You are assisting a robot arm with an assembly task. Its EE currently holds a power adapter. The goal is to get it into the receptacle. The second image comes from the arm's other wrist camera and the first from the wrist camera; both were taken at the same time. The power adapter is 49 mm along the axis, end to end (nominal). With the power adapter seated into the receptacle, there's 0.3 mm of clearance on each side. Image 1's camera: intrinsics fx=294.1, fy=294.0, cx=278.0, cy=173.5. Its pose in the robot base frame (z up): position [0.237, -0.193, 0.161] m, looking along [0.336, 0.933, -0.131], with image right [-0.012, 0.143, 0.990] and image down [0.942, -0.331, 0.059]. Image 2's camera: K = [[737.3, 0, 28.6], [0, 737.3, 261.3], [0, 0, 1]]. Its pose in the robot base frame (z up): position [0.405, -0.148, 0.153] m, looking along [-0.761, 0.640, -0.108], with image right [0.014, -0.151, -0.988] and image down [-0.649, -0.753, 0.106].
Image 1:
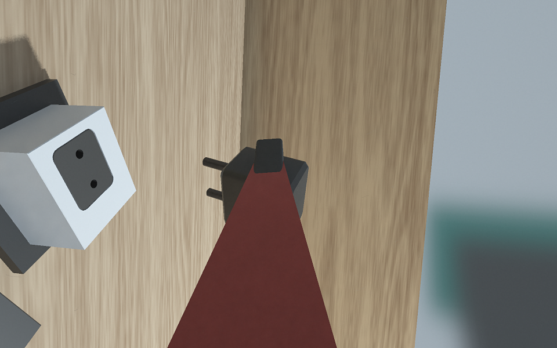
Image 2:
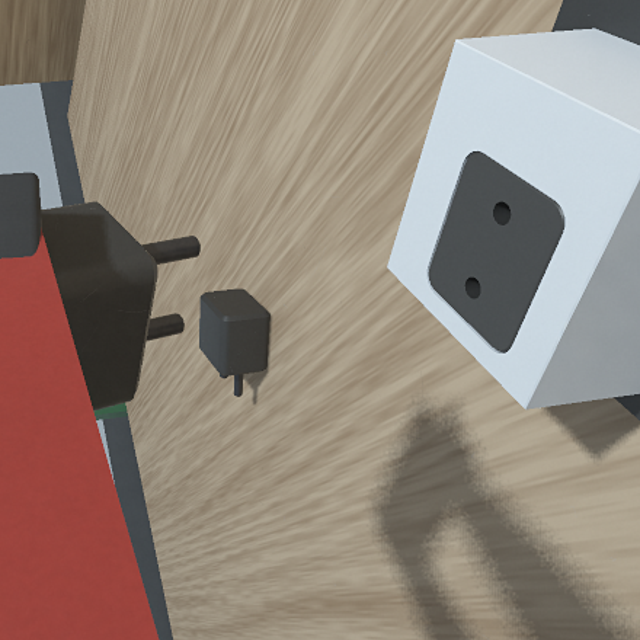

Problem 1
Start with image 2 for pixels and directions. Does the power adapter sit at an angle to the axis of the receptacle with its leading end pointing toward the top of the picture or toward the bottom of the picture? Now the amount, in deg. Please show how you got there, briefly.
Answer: Leading end at [187, 285]
20 mm back along its center line: [99, 304]
If it were straight, that would be at [91, 296]
The difference has a component of 8.4 px toward the bottom of the picture
At about 5.09 px/mm, that's 8.4 / 5.09 = 1.7 mm
Its back end leans asin(1.7 / 20) = 5° that way, so its leading end points toward the top of the picture
So: 5° up
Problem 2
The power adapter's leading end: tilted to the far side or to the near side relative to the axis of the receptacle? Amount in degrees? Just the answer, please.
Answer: 14° to the far side
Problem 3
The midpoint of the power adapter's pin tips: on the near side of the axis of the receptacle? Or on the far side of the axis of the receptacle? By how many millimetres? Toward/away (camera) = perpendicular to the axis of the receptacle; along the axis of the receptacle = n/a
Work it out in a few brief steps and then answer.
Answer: Image 2: leading end at [187, 285], receptacle at [486, 251]
Image 1: leading end at [206, 177], receptacle at [87, 169]
Let g be the gap along the axis, d the offset away from image 2's camera, and s the offset downward in image 2
s ≈ 0.0 mm
In image 2 it looks 51.9 mm out along the axis: 0.79 g + 0.61 d = 51.9
In image 1 it looks 0.0 mm across the axis (down is positive): -0.96 d - 0.27 s = 0.0
Solving: g = 65.7 mm, d = 0.0 mm
So: 0.0 mm
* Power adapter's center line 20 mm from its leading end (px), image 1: [242, 187]
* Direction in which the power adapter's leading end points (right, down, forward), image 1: [-0.93, -0.26, 0.27]
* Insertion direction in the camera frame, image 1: [-0.99, -0.06, 0.13]
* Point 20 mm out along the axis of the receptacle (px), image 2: [398, 261]
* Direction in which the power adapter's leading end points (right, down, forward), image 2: [0.92, -0.17, 0.34]
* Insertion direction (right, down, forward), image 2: [0.99, -0.11, 0.11]
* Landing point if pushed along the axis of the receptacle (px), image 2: [486, 251]
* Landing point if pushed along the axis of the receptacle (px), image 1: [87, 169]
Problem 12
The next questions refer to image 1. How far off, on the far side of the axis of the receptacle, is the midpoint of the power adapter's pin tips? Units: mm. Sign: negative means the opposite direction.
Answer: 0.0
